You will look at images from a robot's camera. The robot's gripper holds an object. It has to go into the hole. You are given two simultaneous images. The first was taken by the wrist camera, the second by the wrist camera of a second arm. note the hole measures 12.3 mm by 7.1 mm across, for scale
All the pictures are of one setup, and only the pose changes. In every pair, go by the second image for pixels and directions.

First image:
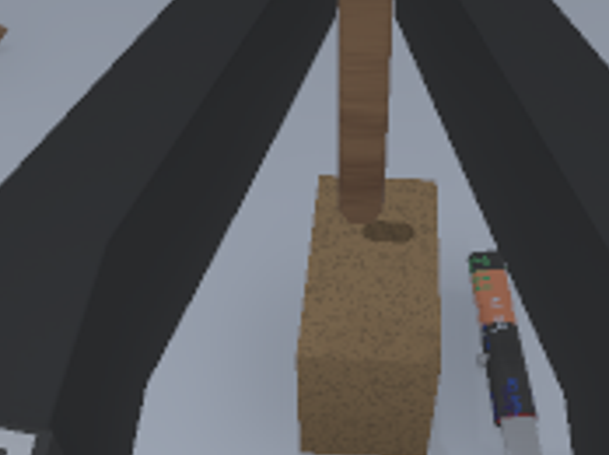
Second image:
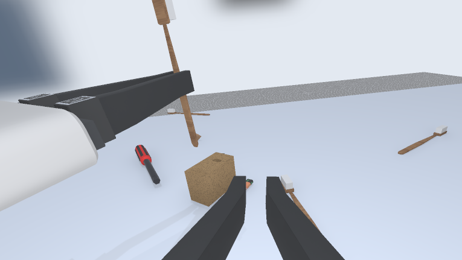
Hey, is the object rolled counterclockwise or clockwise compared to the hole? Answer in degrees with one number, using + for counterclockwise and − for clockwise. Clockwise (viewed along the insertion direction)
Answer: +1
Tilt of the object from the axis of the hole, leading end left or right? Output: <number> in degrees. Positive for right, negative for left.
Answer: +3
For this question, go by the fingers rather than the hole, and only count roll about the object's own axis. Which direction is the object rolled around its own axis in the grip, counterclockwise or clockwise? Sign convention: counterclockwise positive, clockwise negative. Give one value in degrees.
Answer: 0

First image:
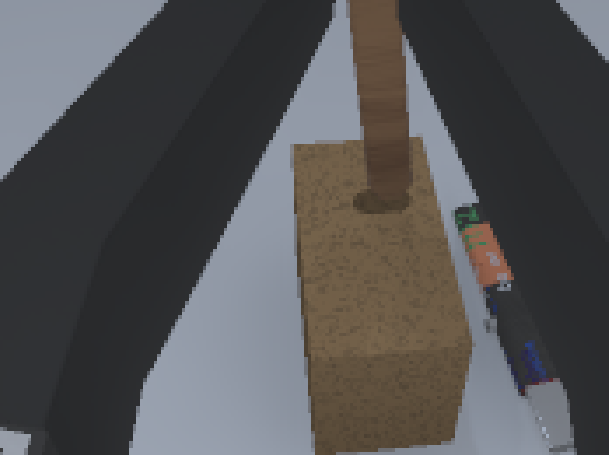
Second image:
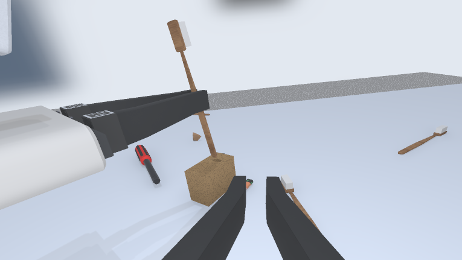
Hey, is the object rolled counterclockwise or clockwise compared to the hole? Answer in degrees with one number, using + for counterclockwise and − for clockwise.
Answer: -1
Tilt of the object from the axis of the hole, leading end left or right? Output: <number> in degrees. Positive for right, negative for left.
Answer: +7
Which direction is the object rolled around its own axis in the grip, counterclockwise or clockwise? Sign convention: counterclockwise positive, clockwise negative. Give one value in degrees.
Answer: +7

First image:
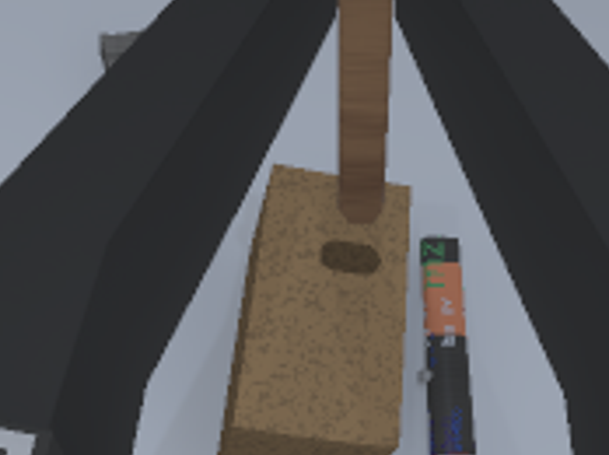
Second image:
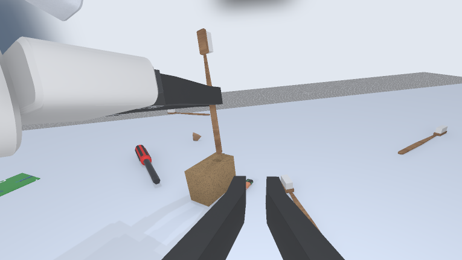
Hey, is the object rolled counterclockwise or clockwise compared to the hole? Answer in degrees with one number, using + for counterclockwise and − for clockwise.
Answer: +1
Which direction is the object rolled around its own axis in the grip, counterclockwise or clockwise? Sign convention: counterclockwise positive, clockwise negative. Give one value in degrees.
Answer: 0

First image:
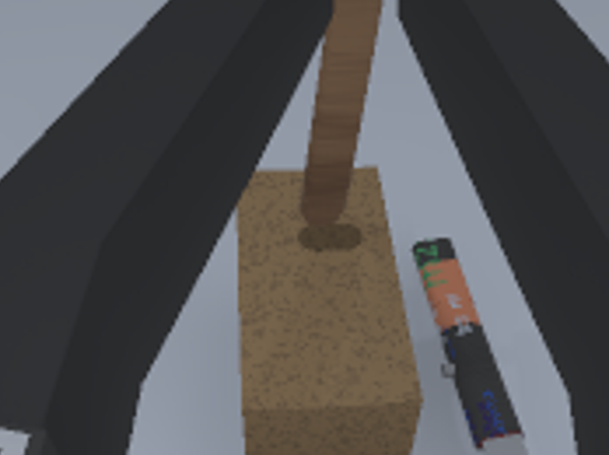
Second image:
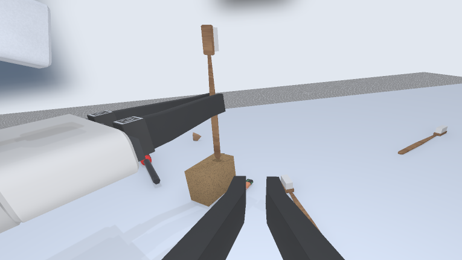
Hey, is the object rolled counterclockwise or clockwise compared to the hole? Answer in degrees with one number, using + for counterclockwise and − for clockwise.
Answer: +5
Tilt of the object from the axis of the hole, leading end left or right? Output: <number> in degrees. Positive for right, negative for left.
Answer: -4
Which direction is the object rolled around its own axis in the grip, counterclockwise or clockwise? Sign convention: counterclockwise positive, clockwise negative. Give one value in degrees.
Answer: +13

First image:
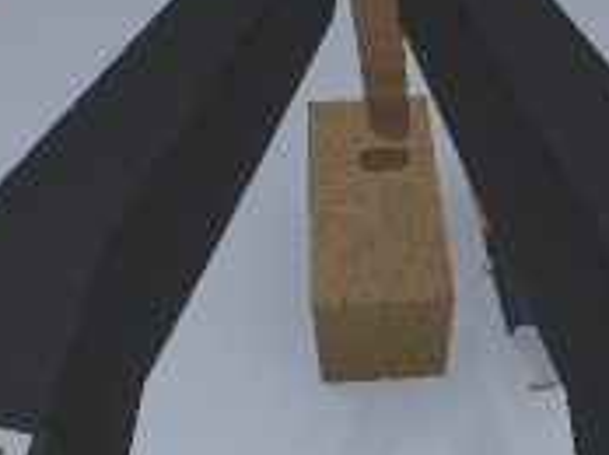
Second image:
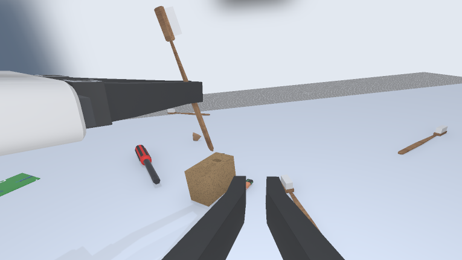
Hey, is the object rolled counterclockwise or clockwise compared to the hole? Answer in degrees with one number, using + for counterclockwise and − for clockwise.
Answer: -15
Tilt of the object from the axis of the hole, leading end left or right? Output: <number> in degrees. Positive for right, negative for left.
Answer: +10
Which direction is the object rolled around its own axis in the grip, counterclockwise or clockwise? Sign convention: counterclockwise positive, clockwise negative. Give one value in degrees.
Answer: -10
